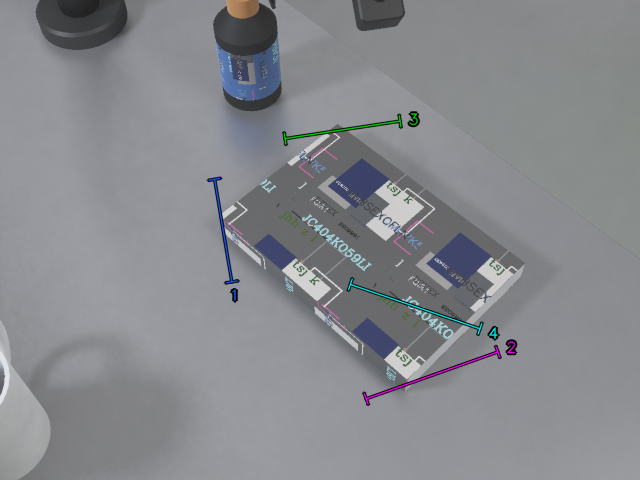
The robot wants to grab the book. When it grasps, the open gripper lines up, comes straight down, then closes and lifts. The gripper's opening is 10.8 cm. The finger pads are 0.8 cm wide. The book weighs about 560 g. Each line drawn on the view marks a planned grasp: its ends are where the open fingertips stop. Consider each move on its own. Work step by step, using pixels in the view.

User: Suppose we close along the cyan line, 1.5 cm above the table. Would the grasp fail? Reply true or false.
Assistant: Open fingertips: (350, 284) and (479, 328)
Way in: a finger hits the book at (352, 275).
Answer: true

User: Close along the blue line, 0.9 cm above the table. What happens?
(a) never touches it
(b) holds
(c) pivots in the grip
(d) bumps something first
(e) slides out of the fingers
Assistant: Open fingertips: (214, 179) and (231, 281)
Way in: clear.
The fingers overlap it by 1.5 cm from their tips.
They meet a corner or a slope.
That's too steep for friction to hold.
Answer: e
